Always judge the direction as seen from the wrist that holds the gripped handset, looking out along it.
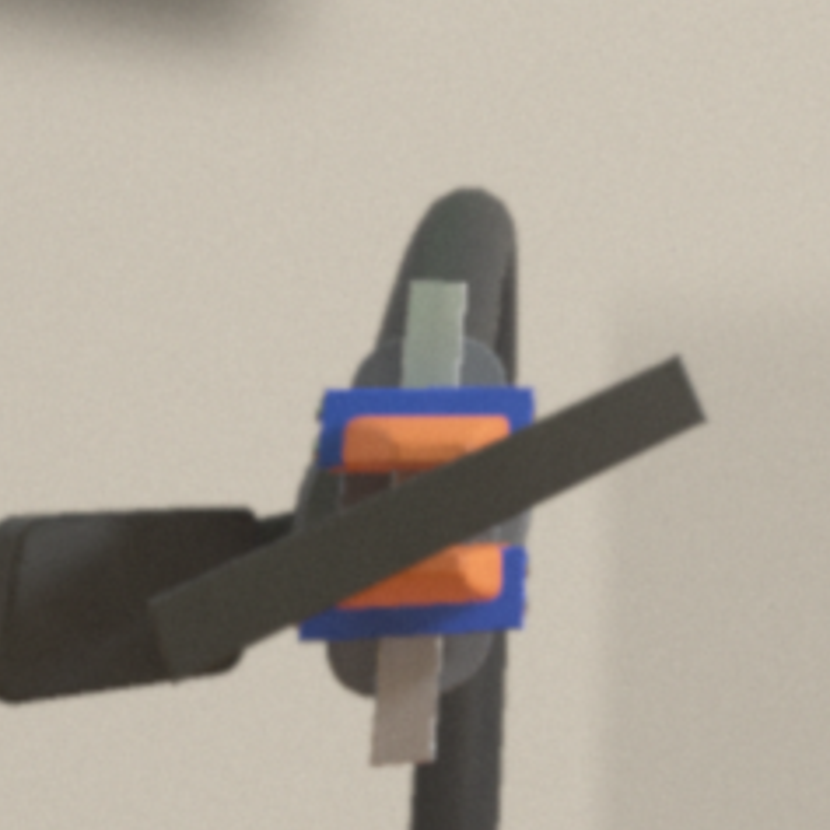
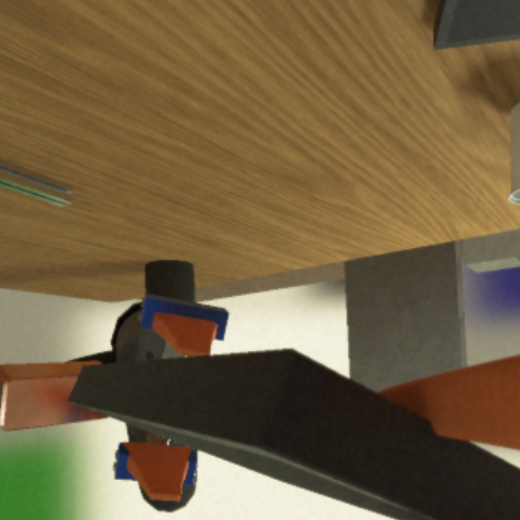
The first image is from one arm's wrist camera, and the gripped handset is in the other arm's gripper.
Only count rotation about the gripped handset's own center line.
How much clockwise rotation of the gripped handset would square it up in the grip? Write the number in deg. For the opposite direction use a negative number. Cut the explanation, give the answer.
-24

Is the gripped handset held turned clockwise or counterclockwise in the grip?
Clockwise

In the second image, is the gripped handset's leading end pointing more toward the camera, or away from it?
Away
